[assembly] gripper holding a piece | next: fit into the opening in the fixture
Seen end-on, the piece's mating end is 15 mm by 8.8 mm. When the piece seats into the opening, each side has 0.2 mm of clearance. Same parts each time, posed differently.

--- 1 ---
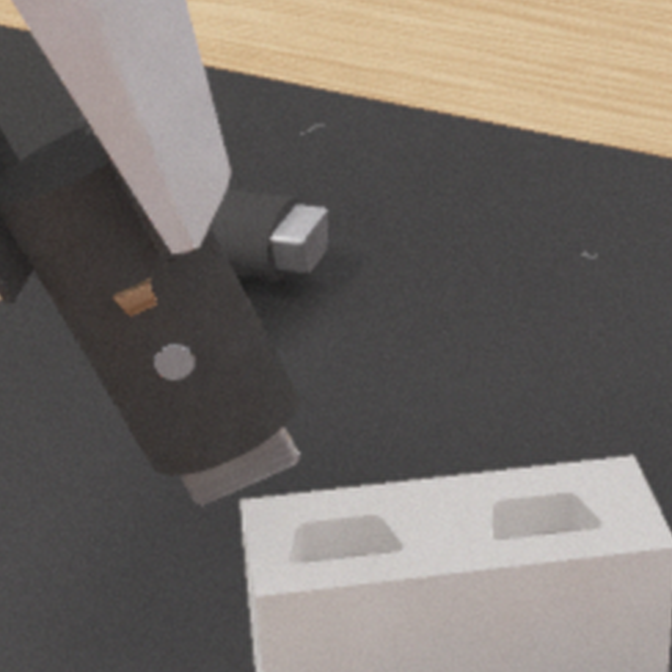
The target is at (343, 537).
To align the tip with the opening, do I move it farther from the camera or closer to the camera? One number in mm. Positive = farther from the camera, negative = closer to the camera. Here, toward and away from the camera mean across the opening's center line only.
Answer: 0.9
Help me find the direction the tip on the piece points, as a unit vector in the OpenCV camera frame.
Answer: [0.38, 0.74, 0.55]

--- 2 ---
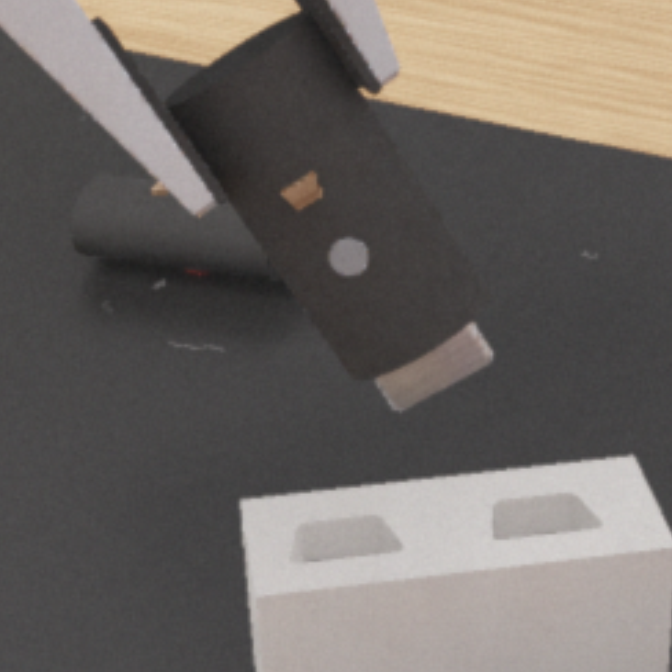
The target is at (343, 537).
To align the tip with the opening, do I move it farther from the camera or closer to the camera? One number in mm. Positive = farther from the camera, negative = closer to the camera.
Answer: -3.0
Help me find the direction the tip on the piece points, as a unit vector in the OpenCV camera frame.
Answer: [0.54, 0.75, 0.38]

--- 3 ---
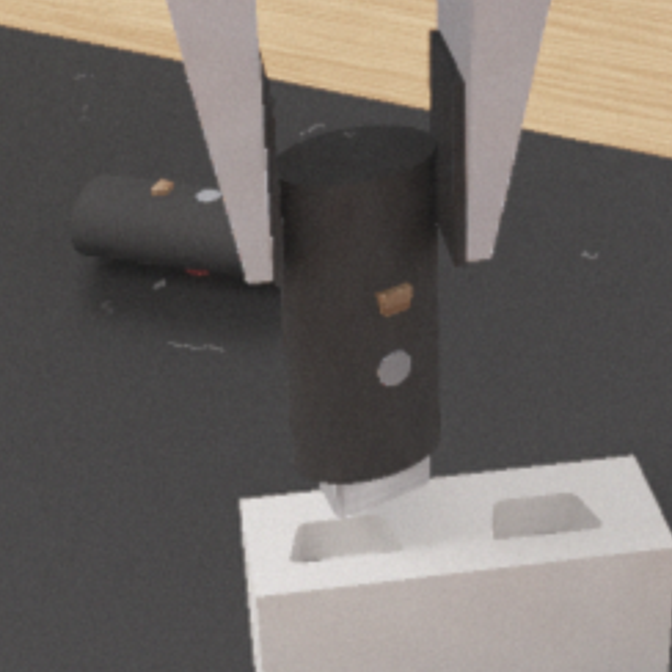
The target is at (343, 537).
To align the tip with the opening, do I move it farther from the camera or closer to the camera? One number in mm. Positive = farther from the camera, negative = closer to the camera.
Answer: -2.5
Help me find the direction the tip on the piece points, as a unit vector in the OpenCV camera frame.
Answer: [0.03, 0.82, 0.57]

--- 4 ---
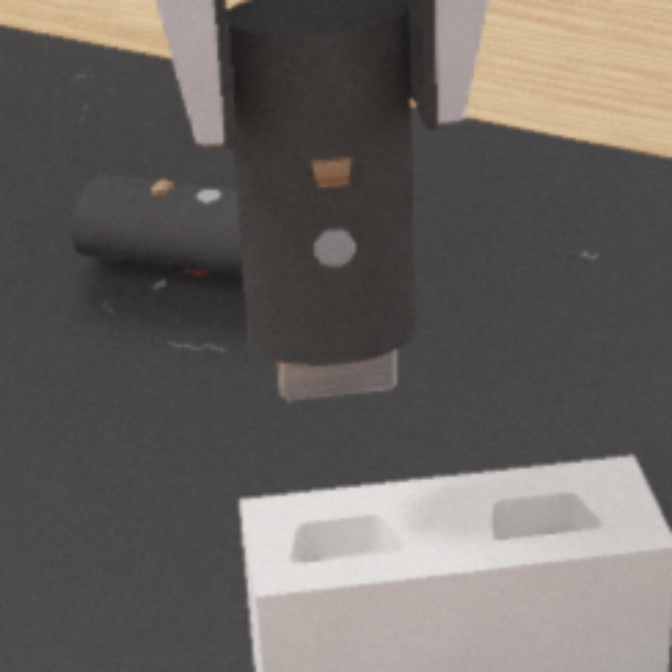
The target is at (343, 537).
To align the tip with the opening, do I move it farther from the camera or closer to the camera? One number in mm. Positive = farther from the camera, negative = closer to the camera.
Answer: 0.0
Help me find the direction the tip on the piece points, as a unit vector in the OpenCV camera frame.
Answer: [0.03, 0.82, 0.57]

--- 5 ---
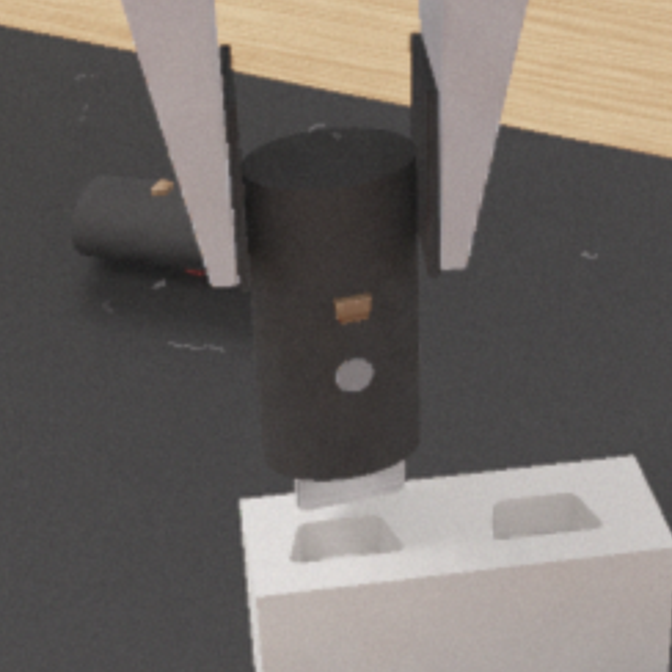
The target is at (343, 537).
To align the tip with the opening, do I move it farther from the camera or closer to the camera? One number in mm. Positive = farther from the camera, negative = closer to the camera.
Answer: -2.0
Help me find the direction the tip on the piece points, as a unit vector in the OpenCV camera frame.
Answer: [0.03, 0.79, 0.61]

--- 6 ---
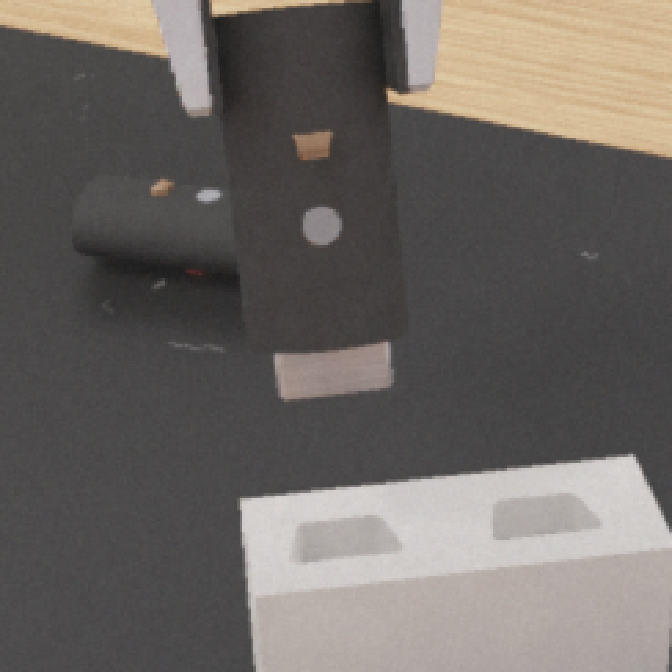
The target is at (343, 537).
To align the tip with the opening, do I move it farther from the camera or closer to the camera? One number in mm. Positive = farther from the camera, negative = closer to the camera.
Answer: -5.0
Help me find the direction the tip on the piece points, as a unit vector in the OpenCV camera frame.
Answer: [0.09, 0.95, 0.29]

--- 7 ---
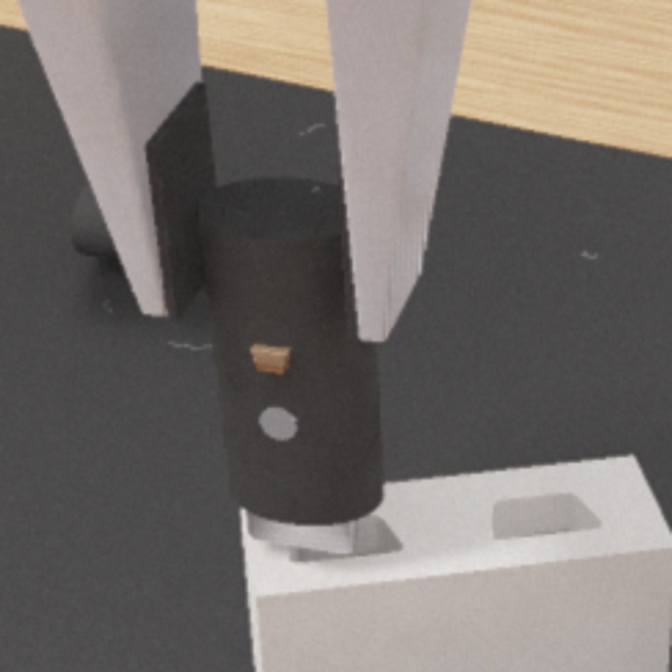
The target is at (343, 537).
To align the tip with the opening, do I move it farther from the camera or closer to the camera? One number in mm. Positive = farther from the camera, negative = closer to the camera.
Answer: 0.9
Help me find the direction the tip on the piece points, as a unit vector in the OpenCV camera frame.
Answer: [0.04, 0.79, 0.61]

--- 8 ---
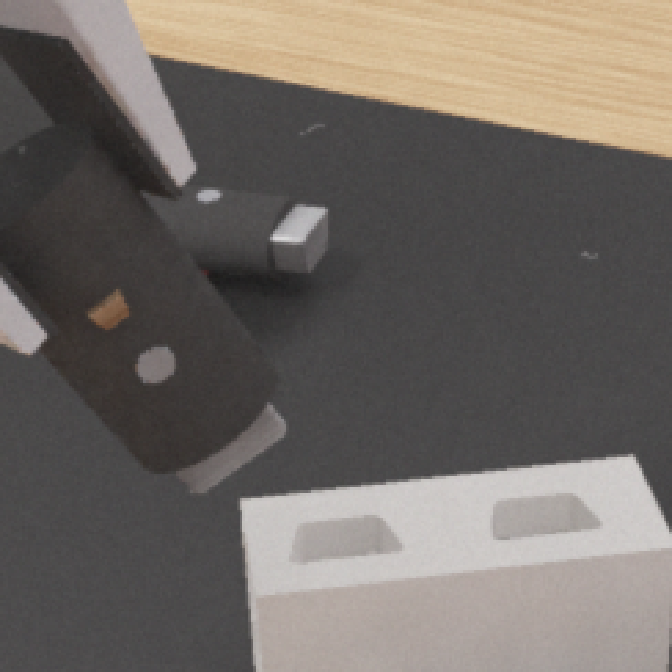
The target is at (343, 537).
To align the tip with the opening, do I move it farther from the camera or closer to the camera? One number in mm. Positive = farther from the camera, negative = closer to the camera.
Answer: 0.9
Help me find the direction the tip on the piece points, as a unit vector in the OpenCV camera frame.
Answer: [0.46, 0.60, 0.65]
